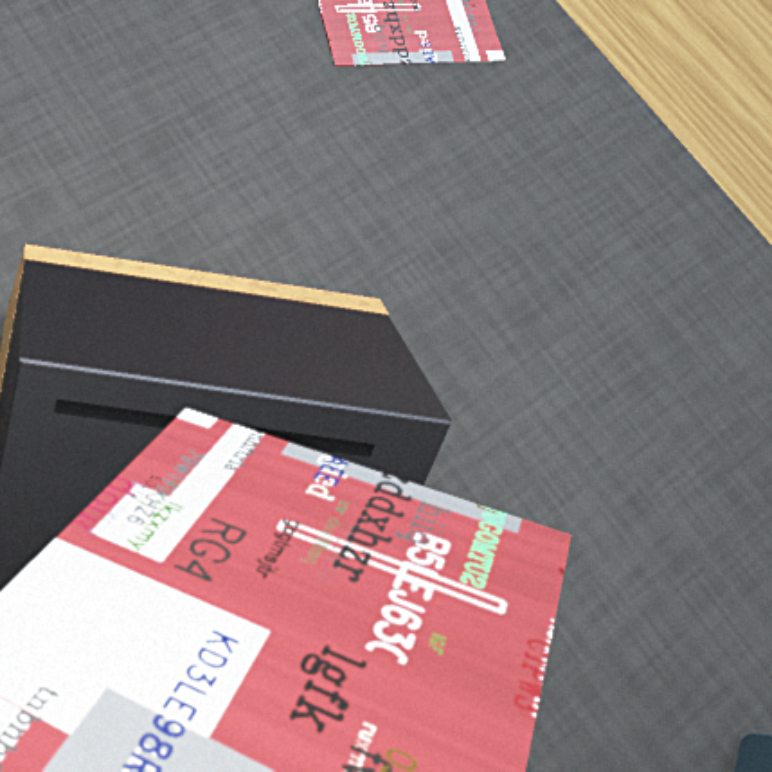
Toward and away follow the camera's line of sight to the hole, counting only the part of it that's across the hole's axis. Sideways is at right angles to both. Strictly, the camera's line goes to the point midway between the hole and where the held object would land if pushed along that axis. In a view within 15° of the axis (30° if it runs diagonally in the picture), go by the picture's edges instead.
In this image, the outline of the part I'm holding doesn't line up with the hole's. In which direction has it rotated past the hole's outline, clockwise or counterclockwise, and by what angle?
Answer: Counterclockwise, 10°.
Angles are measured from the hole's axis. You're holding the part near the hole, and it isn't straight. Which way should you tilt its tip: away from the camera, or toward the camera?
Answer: toward
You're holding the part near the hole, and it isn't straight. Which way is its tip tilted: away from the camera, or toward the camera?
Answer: away
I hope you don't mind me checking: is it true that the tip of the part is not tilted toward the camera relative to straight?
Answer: Yes
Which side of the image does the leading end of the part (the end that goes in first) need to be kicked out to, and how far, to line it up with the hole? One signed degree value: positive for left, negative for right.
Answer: 28°
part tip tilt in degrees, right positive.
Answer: 28
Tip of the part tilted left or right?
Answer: Right
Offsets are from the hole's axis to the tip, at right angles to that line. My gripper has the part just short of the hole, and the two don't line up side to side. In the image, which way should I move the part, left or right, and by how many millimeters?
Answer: Left, 19.1 mm
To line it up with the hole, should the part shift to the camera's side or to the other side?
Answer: the other side
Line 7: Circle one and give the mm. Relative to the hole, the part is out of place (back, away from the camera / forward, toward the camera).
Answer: Forward, toward the camera, 6.4 mm
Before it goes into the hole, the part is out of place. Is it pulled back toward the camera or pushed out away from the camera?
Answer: Pulled back
